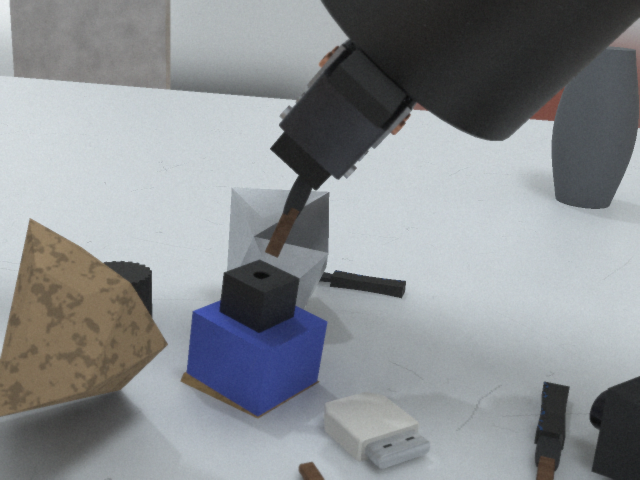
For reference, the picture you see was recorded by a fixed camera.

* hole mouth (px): (262, 275)
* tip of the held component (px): (271, 255)
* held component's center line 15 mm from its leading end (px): (290, 213)
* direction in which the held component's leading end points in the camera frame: [-0.42, 0.91, -0.03]
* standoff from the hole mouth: 10 mm
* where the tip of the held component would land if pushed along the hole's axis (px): (267, 280)
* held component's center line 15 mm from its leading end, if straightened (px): (277, 212)
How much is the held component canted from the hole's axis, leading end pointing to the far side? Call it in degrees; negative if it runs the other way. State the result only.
-23
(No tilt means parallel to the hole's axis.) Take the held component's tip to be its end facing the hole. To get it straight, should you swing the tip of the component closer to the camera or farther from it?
farther
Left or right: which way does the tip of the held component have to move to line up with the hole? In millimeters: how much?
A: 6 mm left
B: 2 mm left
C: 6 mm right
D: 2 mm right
B
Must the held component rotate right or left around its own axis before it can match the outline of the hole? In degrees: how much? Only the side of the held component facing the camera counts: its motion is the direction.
Hard to tell from this view: probably between 6 degrees left and 26 degrees right. I'd look again from closer, or from another side.
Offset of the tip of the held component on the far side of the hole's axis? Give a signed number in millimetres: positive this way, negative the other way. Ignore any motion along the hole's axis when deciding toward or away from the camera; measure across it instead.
-4
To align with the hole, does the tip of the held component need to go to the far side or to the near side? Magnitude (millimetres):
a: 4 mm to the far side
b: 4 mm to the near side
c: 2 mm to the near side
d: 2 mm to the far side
a
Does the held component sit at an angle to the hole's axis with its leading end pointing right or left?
left
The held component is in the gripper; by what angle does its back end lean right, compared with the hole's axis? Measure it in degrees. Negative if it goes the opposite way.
17
